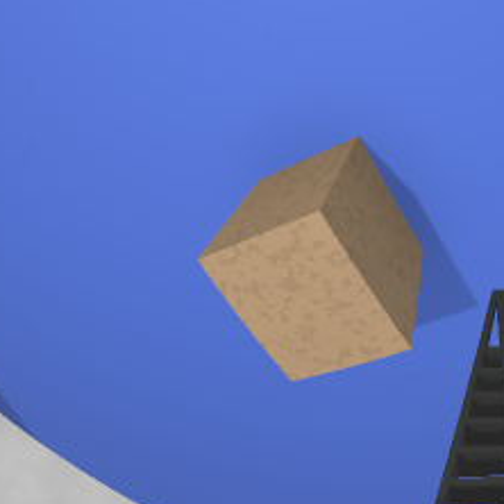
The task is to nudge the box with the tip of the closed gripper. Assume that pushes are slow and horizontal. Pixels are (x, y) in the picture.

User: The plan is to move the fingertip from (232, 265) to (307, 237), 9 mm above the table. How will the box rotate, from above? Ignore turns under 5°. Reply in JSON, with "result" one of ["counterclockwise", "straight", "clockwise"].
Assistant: {"result": "straight"}
